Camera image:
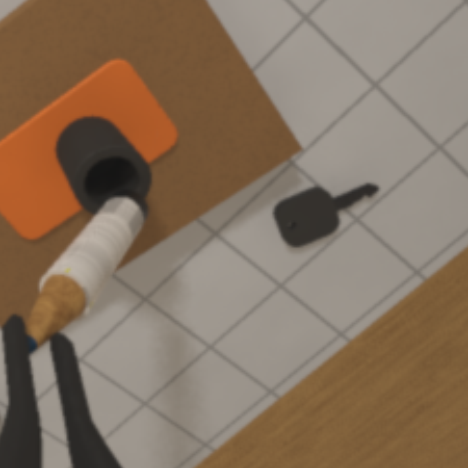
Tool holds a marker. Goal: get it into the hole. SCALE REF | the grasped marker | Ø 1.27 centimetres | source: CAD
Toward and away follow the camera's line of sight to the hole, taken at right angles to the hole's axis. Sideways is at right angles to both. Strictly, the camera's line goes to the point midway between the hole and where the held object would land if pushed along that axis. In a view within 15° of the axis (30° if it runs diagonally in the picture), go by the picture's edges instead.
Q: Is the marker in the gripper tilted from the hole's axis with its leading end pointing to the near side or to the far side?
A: Far side
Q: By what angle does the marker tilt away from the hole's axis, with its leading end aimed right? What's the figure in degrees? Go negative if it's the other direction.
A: 23
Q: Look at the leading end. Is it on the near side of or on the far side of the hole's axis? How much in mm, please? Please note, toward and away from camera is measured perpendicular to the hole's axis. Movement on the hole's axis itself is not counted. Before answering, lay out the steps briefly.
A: Leading end at (129, 206), hole at (112, 183)
Gap along the axis ≈ 10.6 mm
Pushed straight in, it lands at (119, 191)
Its miss has a component of 11.0 px to the far side
Scale that way ≈ 2.5 px/mm
Offset = 11.0 / 2.5 = 4.4 mm
So: Far side, 4.4 mm
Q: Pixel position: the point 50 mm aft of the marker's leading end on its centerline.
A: (80, 273)
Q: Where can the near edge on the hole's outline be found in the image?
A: (99, 162)
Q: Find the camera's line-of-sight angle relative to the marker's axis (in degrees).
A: 25°
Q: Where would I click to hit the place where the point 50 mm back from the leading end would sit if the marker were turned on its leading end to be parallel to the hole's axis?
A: (198, 309)
